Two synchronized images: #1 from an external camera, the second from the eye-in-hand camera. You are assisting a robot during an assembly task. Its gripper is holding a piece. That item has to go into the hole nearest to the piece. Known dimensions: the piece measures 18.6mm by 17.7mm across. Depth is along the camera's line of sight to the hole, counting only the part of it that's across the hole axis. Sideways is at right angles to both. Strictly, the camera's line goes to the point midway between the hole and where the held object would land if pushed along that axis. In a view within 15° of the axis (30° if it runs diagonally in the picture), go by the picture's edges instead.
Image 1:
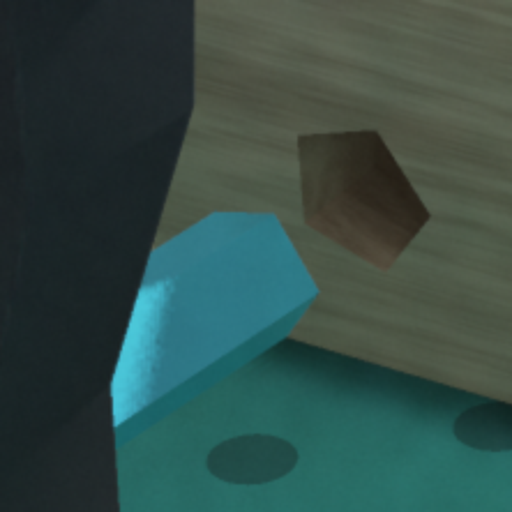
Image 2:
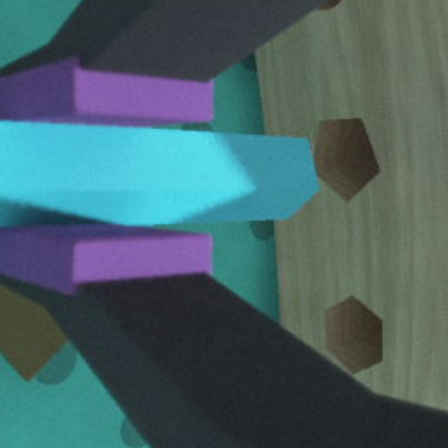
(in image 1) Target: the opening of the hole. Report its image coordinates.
x=358, y=195
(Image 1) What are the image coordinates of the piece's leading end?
x=263, y=268
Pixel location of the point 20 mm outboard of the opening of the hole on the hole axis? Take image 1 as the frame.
x=275, y=264
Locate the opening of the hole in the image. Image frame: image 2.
x=343, y=156
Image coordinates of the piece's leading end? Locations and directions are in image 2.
x=288, y=174
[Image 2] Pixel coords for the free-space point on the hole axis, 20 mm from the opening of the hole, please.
x=293, y=168
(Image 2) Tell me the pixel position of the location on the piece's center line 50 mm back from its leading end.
x=100, y=172
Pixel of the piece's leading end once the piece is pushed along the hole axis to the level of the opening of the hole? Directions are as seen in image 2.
x=349, y=160
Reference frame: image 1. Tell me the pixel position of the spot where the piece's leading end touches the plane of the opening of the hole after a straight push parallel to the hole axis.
x=363, y=186
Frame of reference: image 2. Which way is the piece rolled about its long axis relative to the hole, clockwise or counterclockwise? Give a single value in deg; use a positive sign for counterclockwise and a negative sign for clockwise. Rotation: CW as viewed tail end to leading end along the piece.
0
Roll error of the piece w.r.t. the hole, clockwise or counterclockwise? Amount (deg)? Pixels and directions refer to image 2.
0 deg
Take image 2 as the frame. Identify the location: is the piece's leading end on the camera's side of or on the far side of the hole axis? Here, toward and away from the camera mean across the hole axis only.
camera's side
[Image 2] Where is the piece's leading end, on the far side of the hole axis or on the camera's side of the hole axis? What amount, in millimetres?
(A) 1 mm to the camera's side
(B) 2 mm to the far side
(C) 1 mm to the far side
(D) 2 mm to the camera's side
D
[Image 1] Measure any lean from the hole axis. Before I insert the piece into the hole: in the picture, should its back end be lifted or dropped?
Dropped
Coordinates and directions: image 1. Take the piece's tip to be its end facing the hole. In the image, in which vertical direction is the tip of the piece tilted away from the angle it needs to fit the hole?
Down
